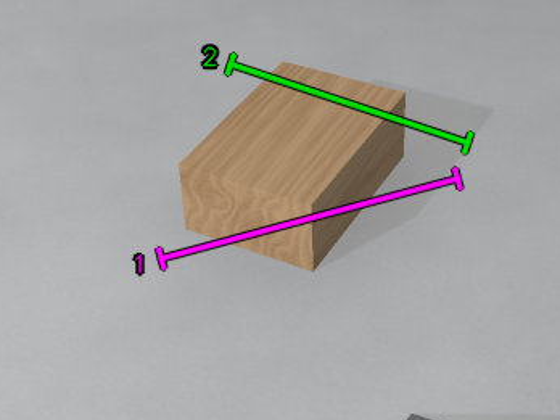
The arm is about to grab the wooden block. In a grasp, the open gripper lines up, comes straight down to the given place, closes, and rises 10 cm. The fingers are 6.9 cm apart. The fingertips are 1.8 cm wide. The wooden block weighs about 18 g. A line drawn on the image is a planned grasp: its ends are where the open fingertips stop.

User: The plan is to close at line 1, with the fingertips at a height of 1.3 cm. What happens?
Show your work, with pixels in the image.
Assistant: Open fingertips: [161, 258] and [457, 178]
Way in: clear.
The fingers overlap it by 0.6 cm from their tips.
They meet a corner or a slope.
That's too steep for friction to hold.
Answer: It slips out as the fingers close.
